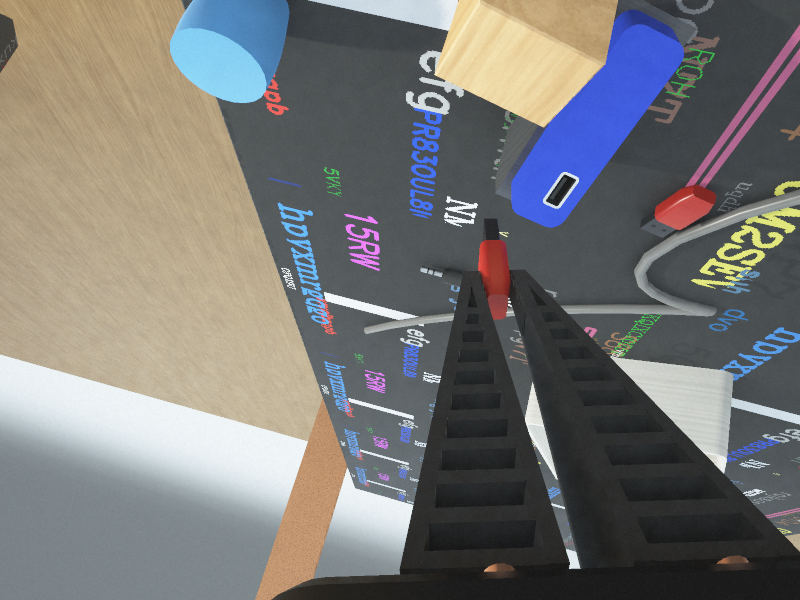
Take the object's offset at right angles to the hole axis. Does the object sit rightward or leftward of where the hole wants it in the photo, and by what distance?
Leftward, 25 mm

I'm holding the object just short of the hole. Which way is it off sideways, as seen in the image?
Left.

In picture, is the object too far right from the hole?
No

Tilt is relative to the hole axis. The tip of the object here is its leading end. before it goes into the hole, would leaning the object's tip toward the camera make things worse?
yes

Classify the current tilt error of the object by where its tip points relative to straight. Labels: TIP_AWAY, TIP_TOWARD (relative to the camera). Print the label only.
TIP_TOWARD

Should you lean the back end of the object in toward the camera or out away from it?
toward

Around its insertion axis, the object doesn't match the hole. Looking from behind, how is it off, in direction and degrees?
Counter-clockwise by 24.6°

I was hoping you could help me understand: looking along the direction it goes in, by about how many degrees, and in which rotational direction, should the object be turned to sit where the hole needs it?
24.6° clockwise

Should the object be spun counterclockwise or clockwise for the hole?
Clockwise

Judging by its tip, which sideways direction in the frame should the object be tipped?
Right

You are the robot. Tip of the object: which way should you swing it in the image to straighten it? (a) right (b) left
a

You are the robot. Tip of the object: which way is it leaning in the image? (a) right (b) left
b
